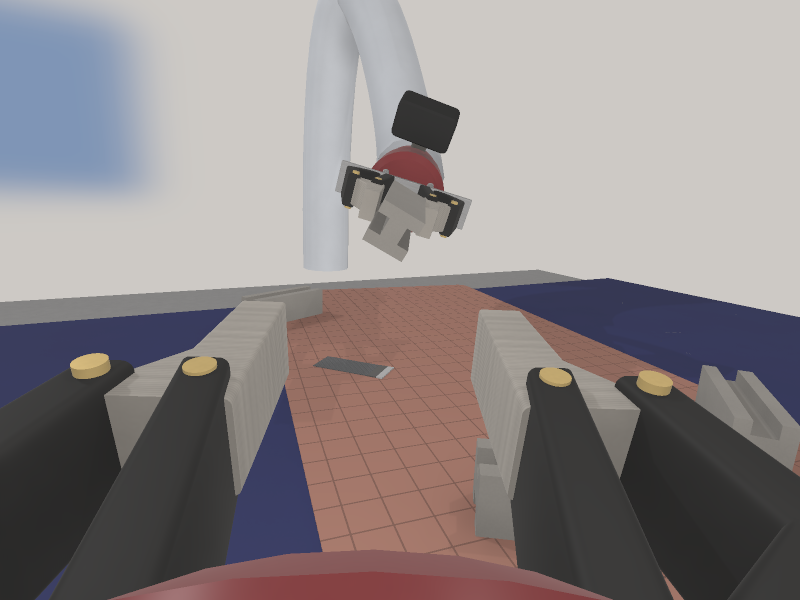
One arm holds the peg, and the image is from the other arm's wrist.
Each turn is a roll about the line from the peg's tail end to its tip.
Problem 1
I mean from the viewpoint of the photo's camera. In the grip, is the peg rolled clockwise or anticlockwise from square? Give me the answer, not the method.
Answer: clockwise

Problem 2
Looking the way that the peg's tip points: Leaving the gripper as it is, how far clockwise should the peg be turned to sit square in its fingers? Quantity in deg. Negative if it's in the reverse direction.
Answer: 14

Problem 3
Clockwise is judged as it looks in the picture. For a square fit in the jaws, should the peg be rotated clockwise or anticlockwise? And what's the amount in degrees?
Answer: anticlockwise, 14°
